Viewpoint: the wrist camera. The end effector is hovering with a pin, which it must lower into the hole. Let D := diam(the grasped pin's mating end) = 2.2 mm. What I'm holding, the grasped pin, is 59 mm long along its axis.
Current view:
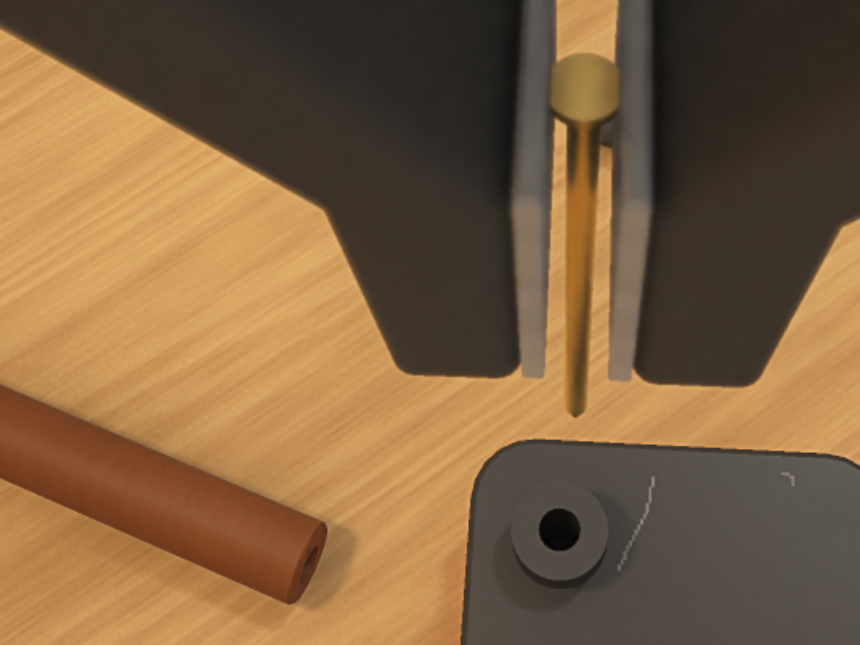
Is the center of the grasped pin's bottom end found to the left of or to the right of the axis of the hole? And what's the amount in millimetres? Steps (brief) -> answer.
Leading end at (575, 416), hole at (559, 529)
Gap along the axis ≈ 44.0 mm
Pushed straight in, it lands at (572, 505)
Its miss has a component of 13.0 px right
Scale that way ≈ 8.31 px/mm
Offset = 13.0 / 8.31 = 1.6 mm
Answer: right, 1.6 mm

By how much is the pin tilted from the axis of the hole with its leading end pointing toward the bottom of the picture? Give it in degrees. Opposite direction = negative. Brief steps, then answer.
Leading end at (575, 416)
50 mm back along its center line: (582, 160)
If it were straight, that would be at (581, 227)
The difference has a component of 68.4 px toward the top of the picture
At about 14.08 px/mm, that's 68.4 / 14.08 = 4.9 mm
Its tail end leans asin(4.9 / 50) = 6° that way, so its leading end points toward the bottom of the picture
Answer: 6

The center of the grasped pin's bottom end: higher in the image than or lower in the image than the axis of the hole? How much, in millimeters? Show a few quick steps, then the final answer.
Leading end at (575, 416), hole at (559, 529)
Gap along the axis ≈ 44.0 mm
Pushed straight in, it lands at (572, 505)
Its miss has a component of 23.7 px toward the top of the picture
Scale that way ≈ 8.53 px/mm
Offset = 23.7 / 8.53 = 2.8 mm
Answer: higher, 2.8 mm

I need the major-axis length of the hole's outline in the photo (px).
43 px

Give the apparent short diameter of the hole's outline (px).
42 px

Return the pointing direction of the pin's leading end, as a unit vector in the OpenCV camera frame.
[0.02, 0.54, 0.84]

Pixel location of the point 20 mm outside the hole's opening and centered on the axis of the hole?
(559, 496)

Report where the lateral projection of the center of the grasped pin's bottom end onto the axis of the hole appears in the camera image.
(559, 445)
